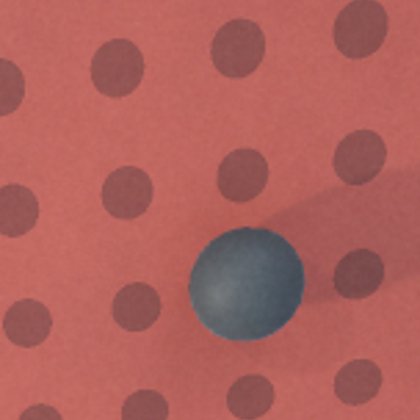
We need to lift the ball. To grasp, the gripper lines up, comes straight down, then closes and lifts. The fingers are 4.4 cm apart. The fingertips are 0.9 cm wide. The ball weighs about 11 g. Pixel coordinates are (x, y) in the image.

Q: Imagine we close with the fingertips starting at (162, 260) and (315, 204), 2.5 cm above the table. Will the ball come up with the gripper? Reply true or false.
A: false
